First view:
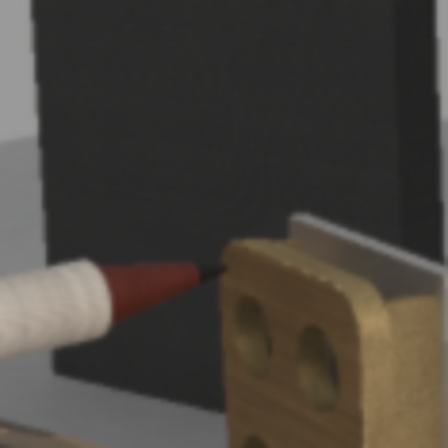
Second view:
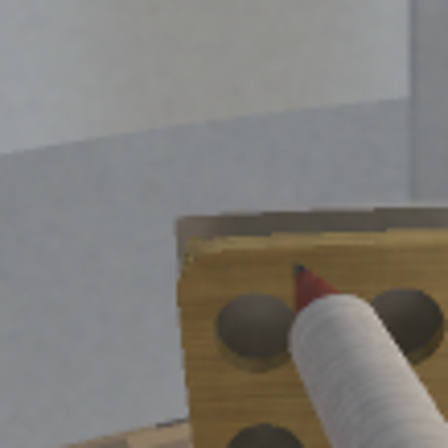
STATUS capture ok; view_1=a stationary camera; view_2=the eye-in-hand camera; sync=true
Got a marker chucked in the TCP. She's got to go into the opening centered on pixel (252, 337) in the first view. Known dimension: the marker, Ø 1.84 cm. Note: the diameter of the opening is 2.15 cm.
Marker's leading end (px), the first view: (225, 268)
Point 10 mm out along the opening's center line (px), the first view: (215, 342)
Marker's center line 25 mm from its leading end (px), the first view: (138, 287)
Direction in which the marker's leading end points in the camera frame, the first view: [0.83, -0.15, 0.53]
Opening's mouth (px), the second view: (256, 333)
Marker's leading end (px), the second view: (296, 266)
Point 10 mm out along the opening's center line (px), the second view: (255, 351)
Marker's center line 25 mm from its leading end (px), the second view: (320, 310)
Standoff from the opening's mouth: 11 mm
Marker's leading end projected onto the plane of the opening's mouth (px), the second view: (297, 250)
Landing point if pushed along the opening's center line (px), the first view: (267, 261)
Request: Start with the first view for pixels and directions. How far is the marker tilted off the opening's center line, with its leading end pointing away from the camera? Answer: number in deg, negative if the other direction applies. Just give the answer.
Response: 10.8
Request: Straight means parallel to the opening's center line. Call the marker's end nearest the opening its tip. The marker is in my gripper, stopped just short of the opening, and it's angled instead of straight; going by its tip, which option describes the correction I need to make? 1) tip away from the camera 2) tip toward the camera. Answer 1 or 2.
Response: 2
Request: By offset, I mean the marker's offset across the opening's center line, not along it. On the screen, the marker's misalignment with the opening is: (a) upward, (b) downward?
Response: (a) upward
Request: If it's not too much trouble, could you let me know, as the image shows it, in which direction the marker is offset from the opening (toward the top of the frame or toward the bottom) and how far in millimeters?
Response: Toward the top of the frame, 17 mm
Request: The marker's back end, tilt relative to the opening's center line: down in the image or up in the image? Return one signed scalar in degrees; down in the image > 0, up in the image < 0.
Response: 4.0
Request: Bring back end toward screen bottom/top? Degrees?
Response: Toward screen top, 4.0°
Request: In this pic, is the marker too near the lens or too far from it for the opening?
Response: Too near
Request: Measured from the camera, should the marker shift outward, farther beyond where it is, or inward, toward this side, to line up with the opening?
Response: Outward
